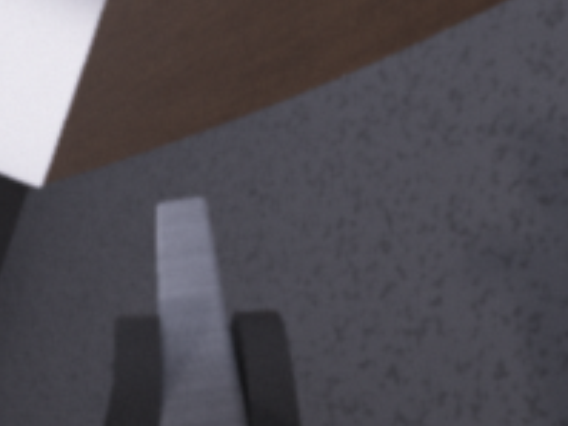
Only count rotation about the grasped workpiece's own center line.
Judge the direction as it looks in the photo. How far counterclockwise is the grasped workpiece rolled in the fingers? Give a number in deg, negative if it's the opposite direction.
9
